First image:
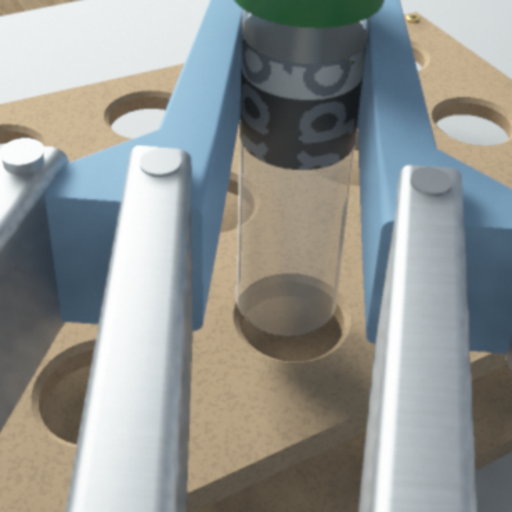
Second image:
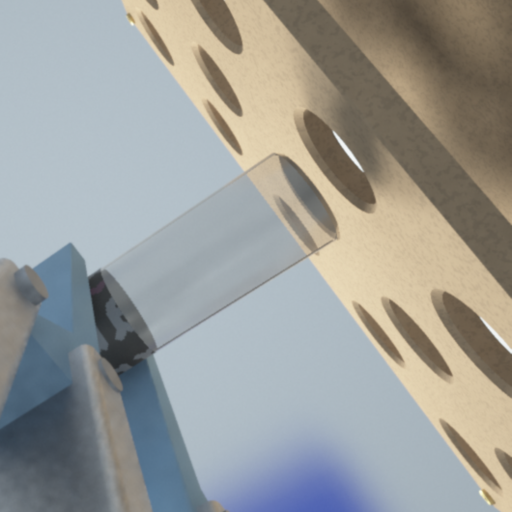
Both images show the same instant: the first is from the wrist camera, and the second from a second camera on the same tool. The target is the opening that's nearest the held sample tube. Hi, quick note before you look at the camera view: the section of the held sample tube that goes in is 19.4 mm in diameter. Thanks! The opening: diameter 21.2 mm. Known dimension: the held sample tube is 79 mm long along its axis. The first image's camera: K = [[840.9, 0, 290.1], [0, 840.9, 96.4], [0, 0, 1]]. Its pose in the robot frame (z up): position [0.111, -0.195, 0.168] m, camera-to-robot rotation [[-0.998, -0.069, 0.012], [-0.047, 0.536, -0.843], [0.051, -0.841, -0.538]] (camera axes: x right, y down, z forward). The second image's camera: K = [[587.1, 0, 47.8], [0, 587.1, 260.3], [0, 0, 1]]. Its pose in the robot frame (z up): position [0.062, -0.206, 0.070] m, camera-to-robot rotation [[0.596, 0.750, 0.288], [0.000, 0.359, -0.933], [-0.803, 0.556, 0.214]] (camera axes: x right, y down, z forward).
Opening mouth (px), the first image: (292, 315)
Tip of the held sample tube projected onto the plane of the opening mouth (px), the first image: (284, 326)
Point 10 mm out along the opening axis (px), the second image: (284, 192)
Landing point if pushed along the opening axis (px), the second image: (344, 170)
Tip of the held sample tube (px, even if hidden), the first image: (286, 300)
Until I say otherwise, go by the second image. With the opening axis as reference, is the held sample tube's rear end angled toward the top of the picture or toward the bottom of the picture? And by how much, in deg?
0.0°
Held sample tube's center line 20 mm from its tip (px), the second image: (212, 254)
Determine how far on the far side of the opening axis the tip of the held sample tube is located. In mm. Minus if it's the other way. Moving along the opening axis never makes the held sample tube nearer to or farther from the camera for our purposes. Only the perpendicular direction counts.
-2.2
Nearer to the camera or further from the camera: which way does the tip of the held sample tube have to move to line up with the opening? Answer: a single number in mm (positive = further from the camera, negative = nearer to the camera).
2.2
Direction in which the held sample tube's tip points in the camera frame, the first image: [-0.05, 0.84, 0.54]
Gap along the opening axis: 7.2 mm
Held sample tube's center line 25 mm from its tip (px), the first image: (293, 199)
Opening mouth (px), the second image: (332, 160)
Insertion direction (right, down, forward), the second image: [0.80, -0.56, -0.21]
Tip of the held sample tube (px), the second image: (307, 193)
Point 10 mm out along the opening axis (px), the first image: (294, 279)
